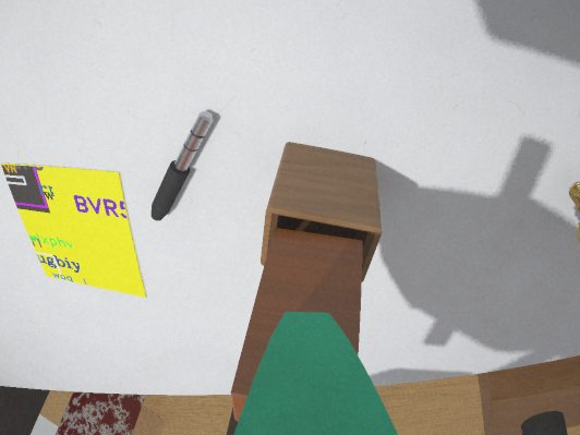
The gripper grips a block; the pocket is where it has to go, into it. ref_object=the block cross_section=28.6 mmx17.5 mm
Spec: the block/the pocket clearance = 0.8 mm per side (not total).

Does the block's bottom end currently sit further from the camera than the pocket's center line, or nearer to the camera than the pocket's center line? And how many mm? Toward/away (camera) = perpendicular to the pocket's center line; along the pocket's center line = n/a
0 mm

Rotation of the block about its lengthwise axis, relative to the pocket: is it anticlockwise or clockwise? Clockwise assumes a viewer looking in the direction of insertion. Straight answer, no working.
anticlockwise

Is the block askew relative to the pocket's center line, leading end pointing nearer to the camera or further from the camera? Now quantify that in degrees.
nearer, 1°

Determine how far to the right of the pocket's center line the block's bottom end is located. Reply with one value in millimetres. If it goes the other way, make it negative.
-1

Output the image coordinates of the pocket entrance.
(318, 248)

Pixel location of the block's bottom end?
(315, 252)

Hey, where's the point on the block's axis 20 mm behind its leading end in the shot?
(309, 297)

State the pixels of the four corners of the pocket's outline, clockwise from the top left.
(277, 218), (368, 235), (354, 275), (271, 259)

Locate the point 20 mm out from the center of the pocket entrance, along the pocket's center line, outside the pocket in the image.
(312, 292)

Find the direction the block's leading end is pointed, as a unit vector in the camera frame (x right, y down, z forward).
[0.18, -0.73, 0.66]

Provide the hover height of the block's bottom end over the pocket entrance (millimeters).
2 mm

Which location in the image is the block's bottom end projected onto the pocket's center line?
(317, 252)

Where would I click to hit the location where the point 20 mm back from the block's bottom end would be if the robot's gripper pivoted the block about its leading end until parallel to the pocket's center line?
(310, 297)

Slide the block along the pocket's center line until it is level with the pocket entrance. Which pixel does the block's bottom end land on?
(316, 247)
